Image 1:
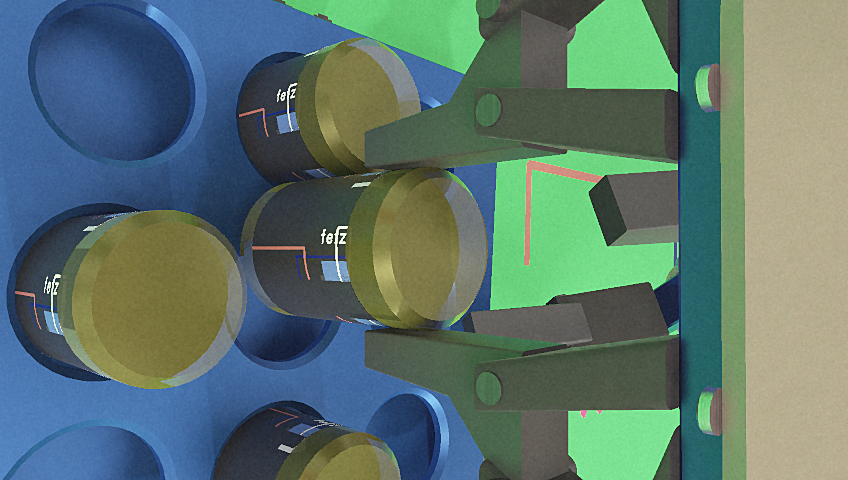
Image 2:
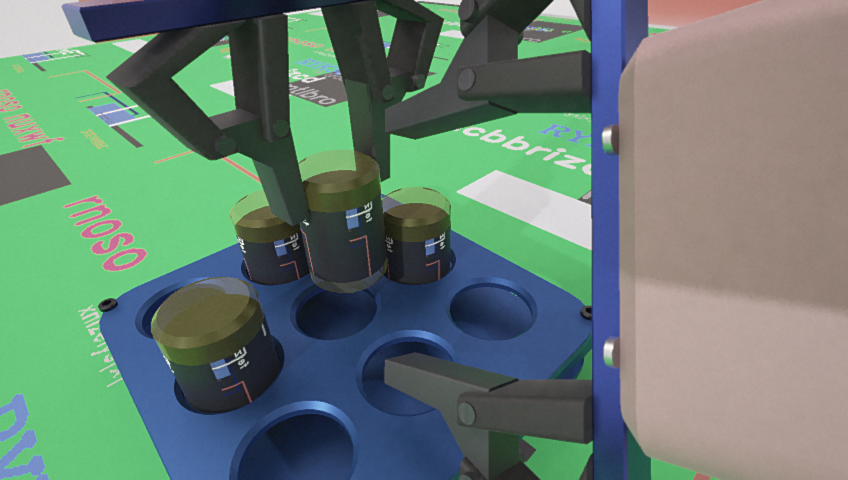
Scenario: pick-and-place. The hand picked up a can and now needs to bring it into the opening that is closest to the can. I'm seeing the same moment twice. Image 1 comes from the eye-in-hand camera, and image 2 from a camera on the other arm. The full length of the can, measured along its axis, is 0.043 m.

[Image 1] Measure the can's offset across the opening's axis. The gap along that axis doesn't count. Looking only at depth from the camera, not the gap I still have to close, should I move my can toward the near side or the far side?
Toward the far side.
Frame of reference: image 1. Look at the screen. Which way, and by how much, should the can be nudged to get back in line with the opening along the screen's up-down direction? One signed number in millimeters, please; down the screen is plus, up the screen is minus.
+10.6 mm
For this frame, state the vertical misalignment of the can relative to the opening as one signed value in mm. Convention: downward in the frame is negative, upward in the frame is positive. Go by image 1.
+10.6 mm
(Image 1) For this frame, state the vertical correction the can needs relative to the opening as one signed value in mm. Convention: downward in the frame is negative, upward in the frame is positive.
-10.6 mm
